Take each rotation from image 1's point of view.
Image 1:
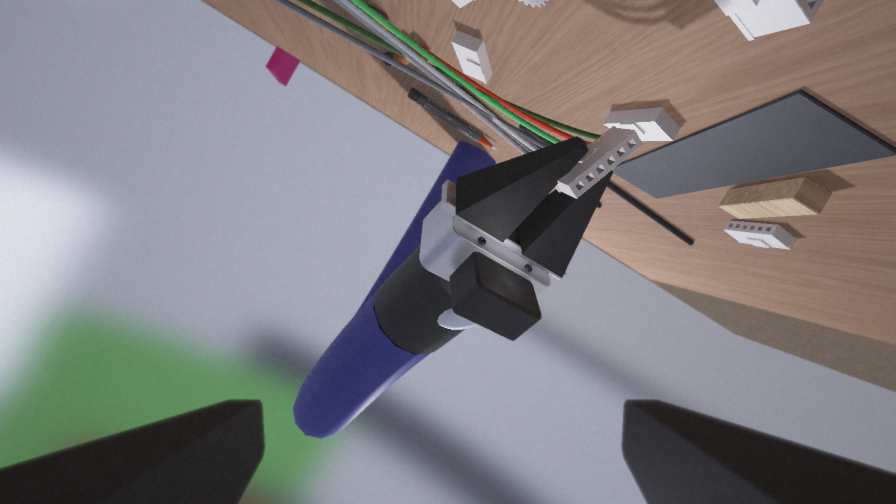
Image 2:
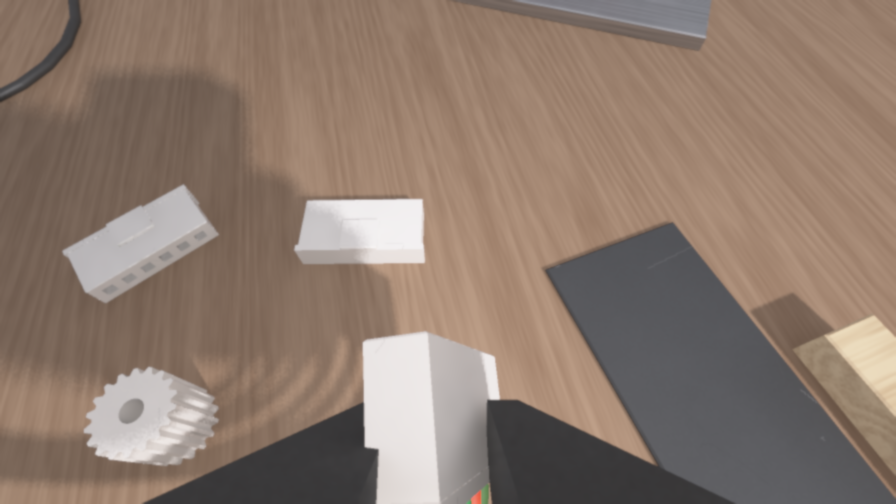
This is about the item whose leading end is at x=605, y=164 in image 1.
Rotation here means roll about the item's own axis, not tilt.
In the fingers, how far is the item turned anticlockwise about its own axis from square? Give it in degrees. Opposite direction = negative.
-17.6
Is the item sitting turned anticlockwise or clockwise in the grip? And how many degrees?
clockwise, 17.6°
